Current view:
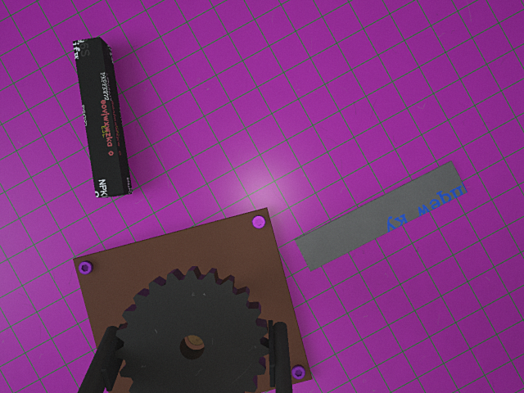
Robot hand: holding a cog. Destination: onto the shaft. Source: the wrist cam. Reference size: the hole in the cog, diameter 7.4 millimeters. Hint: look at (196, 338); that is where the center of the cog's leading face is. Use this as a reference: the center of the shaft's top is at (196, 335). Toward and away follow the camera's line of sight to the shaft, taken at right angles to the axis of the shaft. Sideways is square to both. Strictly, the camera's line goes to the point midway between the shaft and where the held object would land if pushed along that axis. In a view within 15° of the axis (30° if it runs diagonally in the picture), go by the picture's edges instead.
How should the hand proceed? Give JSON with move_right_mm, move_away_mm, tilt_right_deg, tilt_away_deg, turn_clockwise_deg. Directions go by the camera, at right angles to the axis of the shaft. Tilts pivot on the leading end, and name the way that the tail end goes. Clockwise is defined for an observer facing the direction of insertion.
{"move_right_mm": -0.1, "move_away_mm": -0.3, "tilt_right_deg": 0, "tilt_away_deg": 0, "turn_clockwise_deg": 0}
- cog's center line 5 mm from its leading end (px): (193, 343)
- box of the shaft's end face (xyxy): [188, 327, 205, 344]
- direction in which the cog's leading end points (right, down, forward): [0.00, 0.00, 1.00]
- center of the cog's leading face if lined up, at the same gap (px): (196, 337)
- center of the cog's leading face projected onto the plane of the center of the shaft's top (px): (196, 336)
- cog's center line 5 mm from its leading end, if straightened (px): (193, 343)
